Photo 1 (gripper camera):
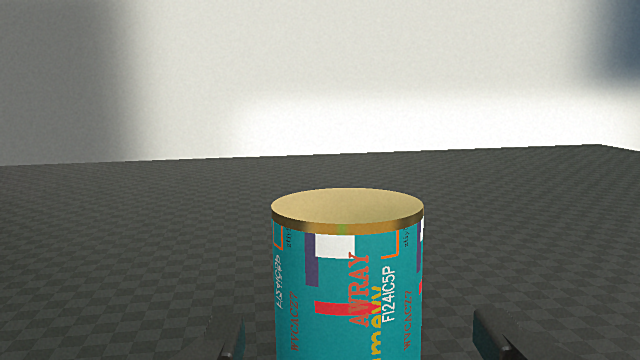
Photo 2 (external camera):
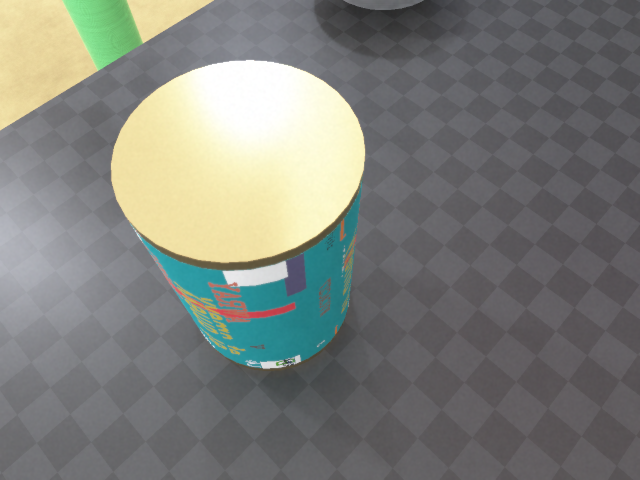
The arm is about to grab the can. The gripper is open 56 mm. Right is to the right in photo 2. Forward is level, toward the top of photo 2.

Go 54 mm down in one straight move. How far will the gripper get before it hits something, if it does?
All the way
